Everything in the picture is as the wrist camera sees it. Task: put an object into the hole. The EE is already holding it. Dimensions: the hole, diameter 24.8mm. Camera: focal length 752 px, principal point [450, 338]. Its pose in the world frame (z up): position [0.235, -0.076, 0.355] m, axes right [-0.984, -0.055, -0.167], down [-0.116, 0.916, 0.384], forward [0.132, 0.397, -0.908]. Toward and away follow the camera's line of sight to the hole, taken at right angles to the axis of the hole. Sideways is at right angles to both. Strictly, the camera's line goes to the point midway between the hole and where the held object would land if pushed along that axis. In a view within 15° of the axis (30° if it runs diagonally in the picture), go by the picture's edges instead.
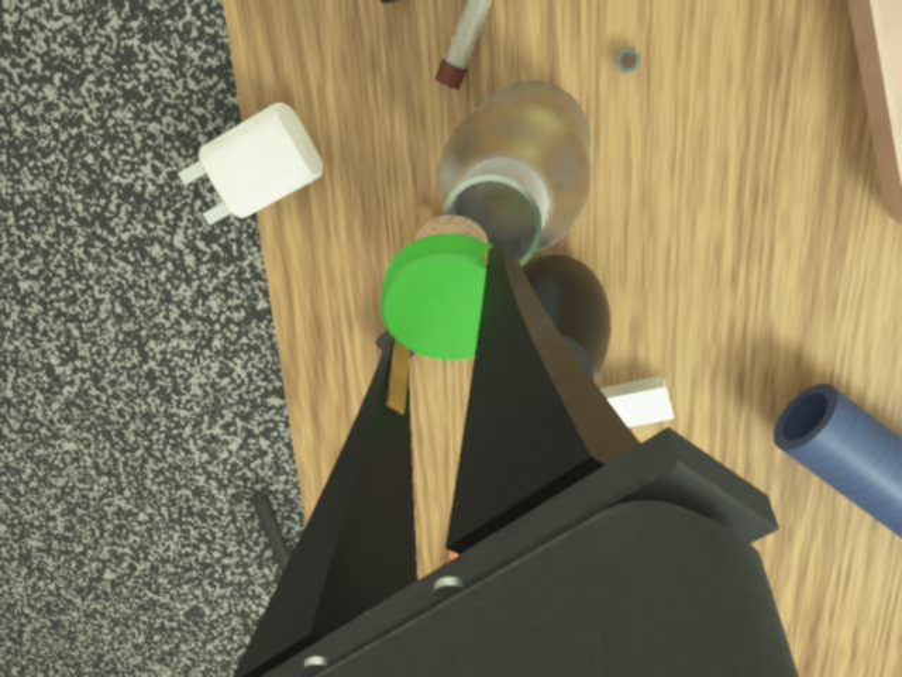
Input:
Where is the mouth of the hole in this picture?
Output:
[490, 226]

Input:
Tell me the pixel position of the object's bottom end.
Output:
[451, 246]

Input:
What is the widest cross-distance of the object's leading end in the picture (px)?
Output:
73 px

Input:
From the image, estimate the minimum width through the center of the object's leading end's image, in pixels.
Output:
60 px

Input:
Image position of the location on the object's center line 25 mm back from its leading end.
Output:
[449, 305]

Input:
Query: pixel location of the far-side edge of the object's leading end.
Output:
[435, 271]

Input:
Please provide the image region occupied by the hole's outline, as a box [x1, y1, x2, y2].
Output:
[446, 180, 536, 269]

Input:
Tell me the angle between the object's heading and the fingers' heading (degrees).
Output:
0°

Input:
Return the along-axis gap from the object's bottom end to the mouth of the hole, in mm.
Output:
5.1 mm

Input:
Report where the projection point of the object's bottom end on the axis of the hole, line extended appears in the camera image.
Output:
[488, 230]

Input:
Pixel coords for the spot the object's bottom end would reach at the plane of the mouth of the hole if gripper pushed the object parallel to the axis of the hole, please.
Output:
[454, 241]

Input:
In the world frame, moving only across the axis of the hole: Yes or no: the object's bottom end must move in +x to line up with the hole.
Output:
No

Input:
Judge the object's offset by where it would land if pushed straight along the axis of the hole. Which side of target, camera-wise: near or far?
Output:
Far.

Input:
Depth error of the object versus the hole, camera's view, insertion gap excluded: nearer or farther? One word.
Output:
farther

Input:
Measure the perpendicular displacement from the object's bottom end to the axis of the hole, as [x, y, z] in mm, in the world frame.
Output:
[-9.7, -5.2, 0.0]

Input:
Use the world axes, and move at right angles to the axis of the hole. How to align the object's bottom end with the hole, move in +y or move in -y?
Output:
-y

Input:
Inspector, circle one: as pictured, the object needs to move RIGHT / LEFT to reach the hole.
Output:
Right

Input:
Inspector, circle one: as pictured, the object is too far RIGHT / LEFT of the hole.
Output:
Left

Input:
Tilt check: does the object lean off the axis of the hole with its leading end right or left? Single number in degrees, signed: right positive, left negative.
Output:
-16

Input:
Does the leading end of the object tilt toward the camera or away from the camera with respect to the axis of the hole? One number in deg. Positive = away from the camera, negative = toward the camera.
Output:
-14

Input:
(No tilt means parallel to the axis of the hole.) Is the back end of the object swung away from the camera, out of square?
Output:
Yes

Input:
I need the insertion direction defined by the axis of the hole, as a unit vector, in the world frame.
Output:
[0.00, 0.00, -1.00]

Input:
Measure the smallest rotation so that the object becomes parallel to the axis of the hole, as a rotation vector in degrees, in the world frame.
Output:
[19, 9, 0]

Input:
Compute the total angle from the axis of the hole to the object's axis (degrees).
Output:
21°
